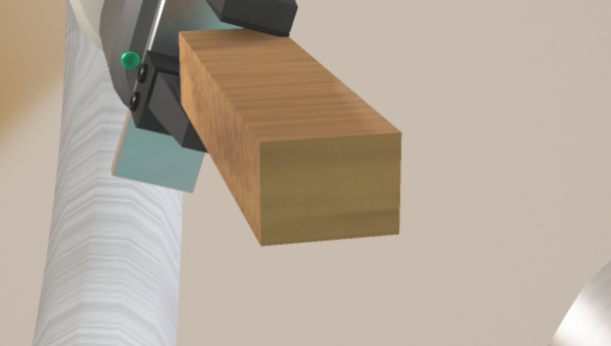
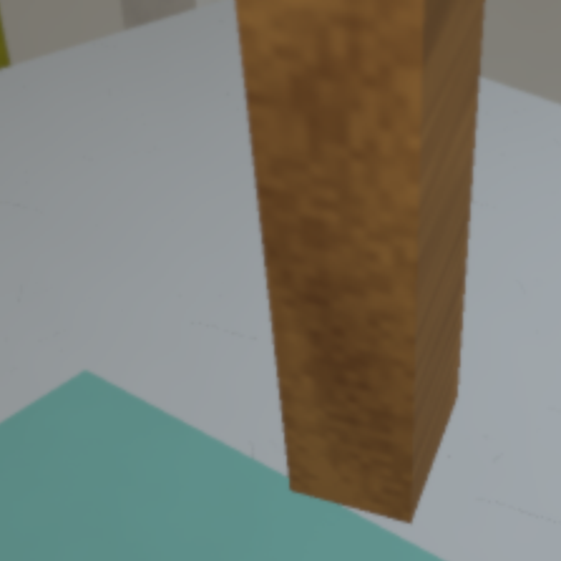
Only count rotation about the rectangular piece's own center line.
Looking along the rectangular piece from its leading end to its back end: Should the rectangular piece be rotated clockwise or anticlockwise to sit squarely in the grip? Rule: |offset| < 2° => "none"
clockwise

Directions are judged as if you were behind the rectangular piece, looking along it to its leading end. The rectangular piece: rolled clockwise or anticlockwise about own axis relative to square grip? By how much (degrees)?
clockwise, 17°
